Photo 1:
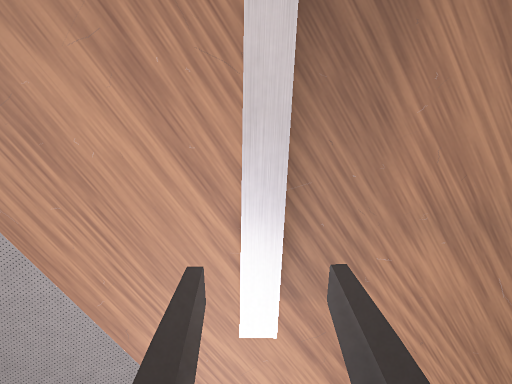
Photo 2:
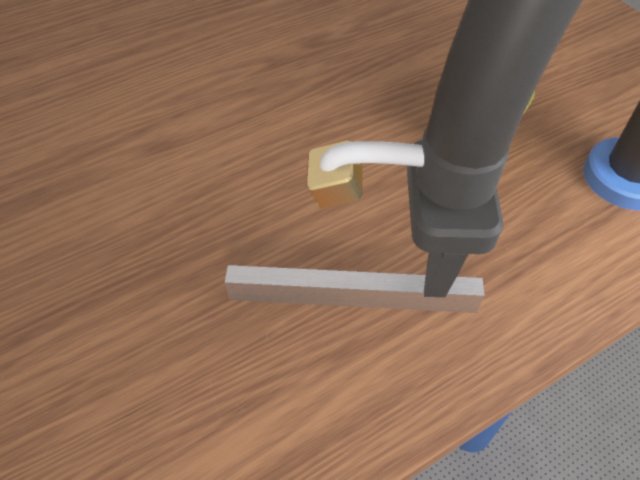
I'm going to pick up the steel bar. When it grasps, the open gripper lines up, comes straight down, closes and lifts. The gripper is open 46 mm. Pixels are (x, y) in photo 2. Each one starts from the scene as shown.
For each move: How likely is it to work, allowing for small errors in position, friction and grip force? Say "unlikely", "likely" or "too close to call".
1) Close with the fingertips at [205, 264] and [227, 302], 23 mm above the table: unlikely
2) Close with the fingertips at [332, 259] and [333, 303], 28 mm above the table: too close to call
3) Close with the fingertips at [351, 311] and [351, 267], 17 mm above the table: likely
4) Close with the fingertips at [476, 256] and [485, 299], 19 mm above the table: unlikely
